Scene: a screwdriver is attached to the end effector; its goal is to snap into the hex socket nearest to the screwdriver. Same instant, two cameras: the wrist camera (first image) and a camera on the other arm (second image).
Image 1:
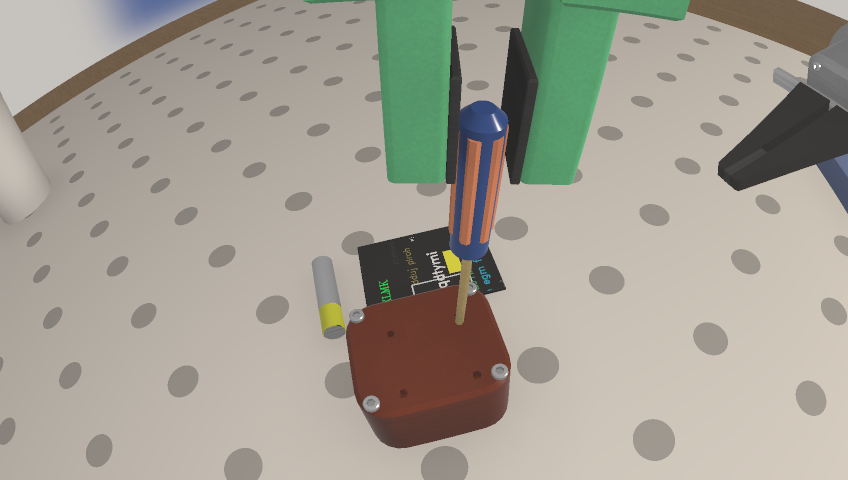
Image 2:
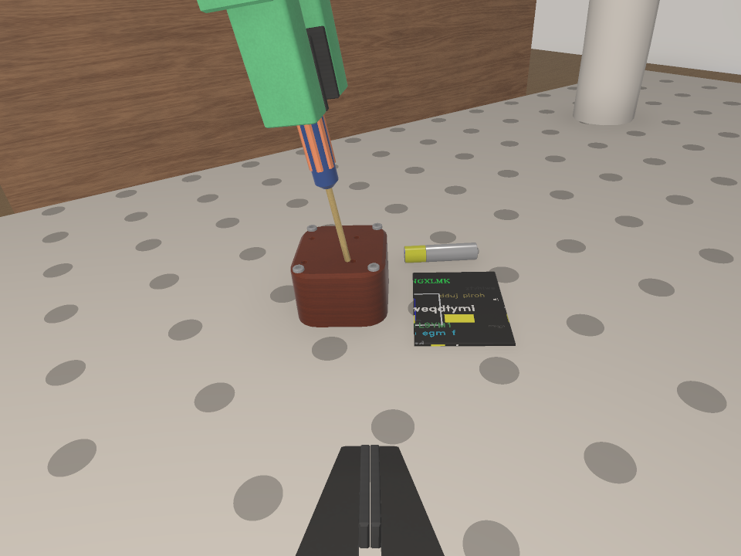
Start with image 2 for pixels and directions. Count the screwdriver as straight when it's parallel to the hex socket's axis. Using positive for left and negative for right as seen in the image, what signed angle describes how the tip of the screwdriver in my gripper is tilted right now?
-8°
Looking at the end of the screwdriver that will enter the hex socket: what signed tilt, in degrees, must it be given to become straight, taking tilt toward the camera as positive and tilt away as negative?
4°
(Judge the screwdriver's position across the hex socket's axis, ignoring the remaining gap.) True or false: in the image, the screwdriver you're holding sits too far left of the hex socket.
True
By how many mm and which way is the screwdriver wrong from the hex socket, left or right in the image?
2 mm left
